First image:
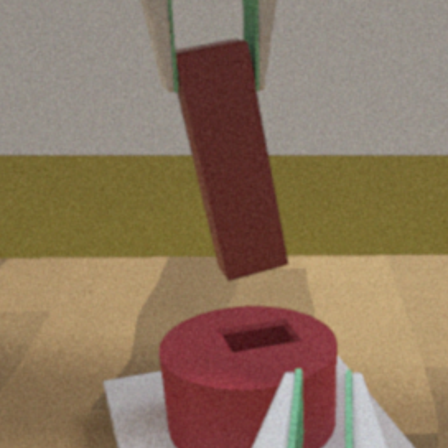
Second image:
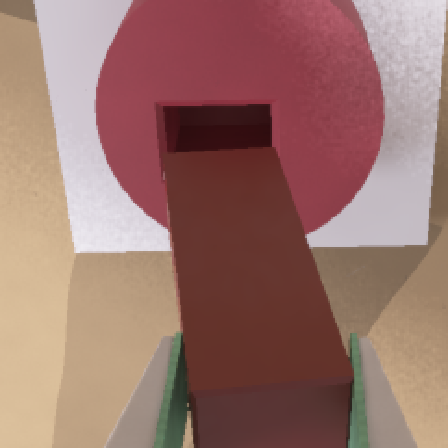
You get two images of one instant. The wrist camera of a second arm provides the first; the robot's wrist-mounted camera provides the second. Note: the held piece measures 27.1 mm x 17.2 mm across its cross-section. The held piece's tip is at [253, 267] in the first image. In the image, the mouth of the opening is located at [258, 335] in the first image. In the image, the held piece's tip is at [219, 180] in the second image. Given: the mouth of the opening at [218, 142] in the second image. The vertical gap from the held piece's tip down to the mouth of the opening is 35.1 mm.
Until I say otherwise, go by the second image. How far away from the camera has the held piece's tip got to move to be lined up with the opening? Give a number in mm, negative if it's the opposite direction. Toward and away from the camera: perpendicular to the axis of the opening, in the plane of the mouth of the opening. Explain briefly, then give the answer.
The second image: leading end at [219, 180], opening at [218, 142]
The first image: leading end at [253, 267], opening at [258, 335]
Let g be the gap along the axis, d the offset away from the second image's camera, and s the offset to the right in the second image
s ≈ 1.4 mm
In the second image it looks 9.1 mm out along the axis: 0.38 g + 0.93 d - 0.01 s = 9.1
In the first image it looks 29.1 mm out along the axis: 0.89 g + 0.45 d - 0.05 s = 29.1
Solving: g = 35.1 mm, d = -4.5 mm
=> +4.5
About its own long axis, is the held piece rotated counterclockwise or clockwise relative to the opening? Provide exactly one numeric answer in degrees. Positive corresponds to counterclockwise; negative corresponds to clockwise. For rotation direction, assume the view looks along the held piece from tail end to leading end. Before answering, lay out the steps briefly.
Across its leading end, its midline runs from [168, 184] to [270, 177]
Matched to the opening, that would run from [168, 185] to [270, 176]
So it's rolled about 1° clockwise
=> -1
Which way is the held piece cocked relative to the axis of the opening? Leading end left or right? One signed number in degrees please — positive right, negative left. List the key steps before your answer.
Leading end at [219, 180]
50 mm back along its center line: [245, 296]
If it were straight, that would be at [208, 285]
The difference has a component of 38.0 px right
At about 5.0 px/mm, that's 38.0 / 5.0 = 7.6 mm
Its tail end leans asin(7.6 / 50) = 9° that way, so its leading end points left
=> -9
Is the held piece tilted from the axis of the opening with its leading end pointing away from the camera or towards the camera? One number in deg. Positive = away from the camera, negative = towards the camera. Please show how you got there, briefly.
Leading end at [219, 180]
50 mm back along its center line: [245, 296]
If it were straight, that would be at [208, 285]
The difference has a component of 7.5 px away from the camera
At about 4.29 px/mm, that's 7.5 / 4.29 = 1.7 mm
Its tail end leans asin(1.7 / 50) = 2° that way, so its leading end points towards the camera
=> -2
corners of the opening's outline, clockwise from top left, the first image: [221, 331], [282, 321], [296, 339], [232, 350]
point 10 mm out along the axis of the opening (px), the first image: [258, 315]
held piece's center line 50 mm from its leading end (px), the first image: [228, 150]
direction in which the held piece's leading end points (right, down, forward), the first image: [0.14, 0.86, 0.50]
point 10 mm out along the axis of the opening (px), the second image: [217, 156]
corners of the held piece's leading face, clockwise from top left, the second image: [165, 155], [270, 148], [270, 205], [170, 212]
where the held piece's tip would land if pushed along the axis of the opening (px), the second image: [225, 128]
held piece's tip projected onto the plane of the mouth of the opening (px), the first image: [256, 339]
